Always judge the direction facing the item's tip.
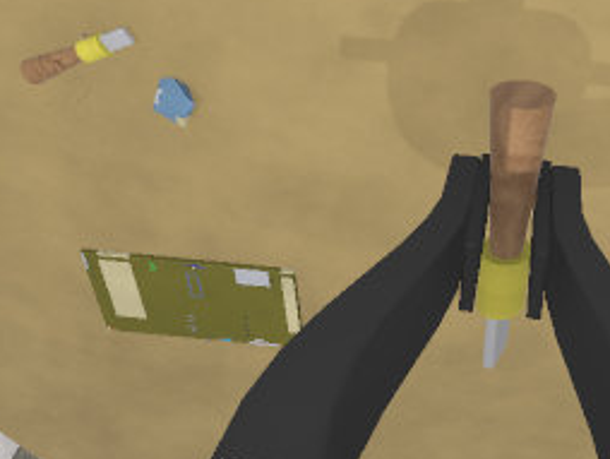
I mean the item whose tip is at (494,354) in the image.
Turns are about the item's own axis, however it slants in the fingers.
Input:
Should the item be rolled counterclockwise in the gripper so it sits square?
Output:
no
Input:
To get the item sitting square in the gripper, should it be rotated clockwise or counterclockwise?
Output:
clockwise
